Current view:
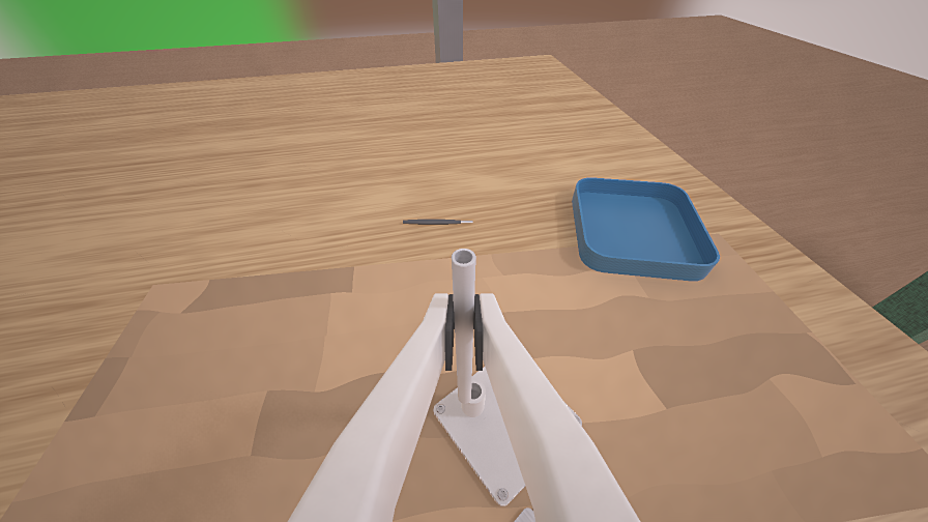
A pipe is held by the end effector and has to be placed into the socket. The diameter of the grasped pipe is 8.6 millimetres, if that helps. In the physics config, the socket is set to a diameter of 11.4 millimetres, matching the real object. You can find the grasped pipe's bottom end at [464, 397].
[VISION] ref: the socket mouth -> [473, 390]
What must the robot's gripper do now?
Move the pipe 0.59 cm right and 0.87 cm away from the camera. Then slide it straight in.
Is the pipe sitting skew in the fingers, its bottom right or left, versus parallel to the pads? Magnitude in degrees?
0°
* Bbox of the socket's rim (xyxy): [465, 382, 481, 399]
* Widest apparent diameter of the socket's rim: 16 px
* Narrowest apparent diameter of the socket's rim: 16 px
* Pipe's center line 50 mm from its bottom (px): [464, 364]
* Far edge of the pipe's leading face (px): [464, 390]
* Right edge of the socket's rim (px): [481, 391]
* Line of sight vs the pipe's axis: 19°
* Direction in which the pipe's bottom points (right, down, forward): [0.00, 0.66, 0.75]
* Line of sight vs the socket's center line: 22°
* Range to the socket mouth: 25.1 cm
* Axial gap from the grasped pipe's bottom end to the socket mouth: 1.12 cm
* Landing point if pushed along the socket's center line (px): [464, 403]
